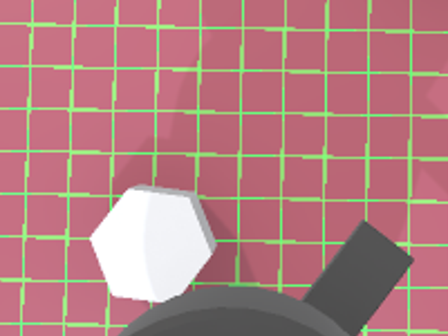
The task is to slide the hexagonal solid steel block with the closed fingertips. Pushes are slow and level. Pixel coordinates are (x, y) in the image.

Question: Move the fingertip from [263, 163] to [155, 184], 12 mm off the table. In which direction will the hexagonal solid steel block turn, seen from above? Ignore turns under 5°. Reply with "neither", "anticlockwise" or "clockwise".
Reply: anticlockwise

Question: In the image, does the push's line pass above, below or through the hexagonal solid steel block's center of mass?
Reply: Above it

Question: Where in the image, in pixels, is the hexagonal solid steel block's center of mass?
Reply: [156, 241]

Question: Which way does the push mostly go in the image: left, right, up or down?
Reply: left
